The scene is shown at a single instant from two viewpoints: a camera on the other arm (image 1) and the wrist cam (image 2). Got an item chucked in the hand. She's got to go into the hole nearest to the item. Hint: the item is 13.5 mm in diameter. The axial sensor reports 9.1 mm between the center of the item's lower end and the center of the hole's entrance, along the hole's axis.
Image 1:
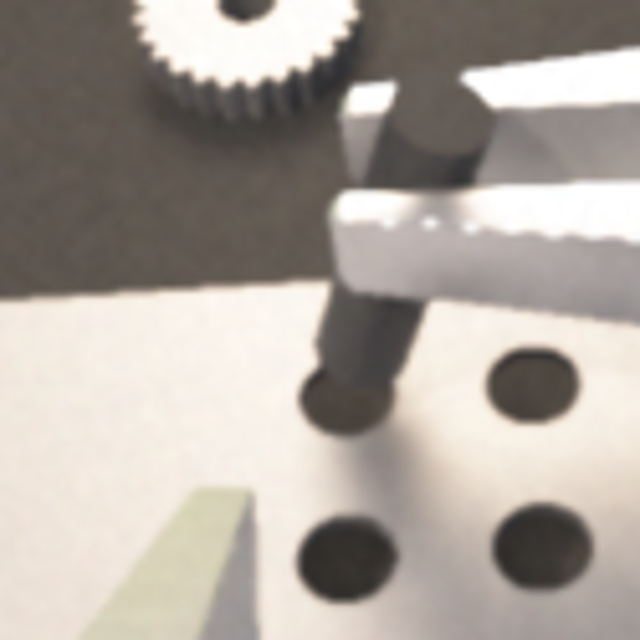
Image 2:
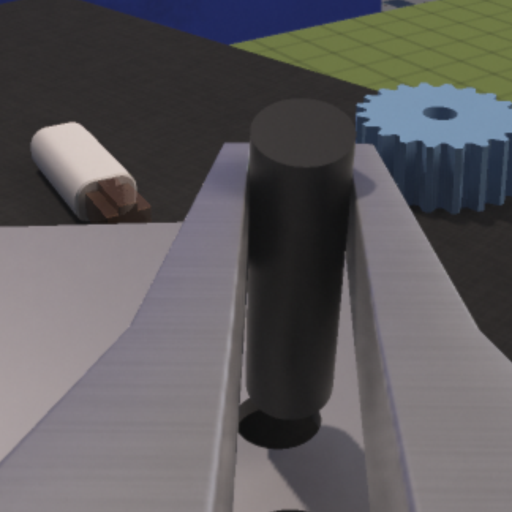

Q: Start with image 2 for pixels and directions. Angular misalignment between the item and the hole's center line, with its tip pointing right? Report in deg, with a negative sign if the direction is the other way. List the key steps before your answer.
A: Tip at (289, 381)
30 mm back along its center line: (297, 242)
If it were straight, that would be at (292, 205)
The difference has a component of 5.1 px right
At about 7.07 px/mm, that's 5.1 / 7.07 = 0.7 mm
Its tail end leans asin(0.7 / 30) = 1° that way, so its tip points left
Answer: -1

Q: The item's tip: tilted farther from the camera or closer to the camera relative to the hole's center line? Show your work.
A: If it were straight, the item would be seen about 53° from end-on
It's seen about 37° from end-on
Its tail end leans 53 - 37 = 16° closer to the camera, so its tip points farther from the camera
Answer: Farther

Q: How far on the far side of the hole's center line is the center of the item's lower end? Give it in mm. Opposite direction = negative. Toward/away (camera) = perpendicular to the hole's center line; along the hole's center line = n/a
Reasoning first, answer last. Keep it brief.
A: Image 2: tip at (289, 381), hole at (277, 419)
Image 1: tip at (361, 348), hole at (347, 395)
Let g be the gap along the axis, d the offset away from image 2's camera, and s the offset to the right in image 2
s ≈ 1.8 mm
In image 2 it looks 5.4 mm out along the axis: 0.78 g + 0.62 d = 5.4
In image 1 it looks 3.1 mm across the axis (right is positive): -0.98 d + 0.22 s = 3.1
Solving: g = 9.1 mm, d = -2.8 mm
Answer: -2.8
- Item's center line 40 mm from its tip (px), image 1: (424, 163)
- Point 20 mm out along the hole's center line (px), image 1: (332, 311)
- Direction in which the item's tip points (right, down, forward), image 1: [-0.26, 0.62, 0.74]
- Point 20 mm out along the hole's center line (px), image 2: (278, 308)
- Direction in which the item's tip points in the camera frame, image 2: [-0.04, 0.83, 0.55]
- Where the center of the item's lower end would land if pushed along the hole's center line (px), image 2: (288, 430)
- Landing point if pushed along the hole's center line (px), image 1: (367, 385)

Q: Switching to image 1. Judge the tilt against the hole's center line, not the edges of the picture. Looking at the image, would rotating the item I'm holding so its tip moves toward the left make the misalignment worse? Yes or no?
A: Yes

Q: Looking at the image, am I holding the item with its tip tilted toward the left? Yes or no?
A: Yes
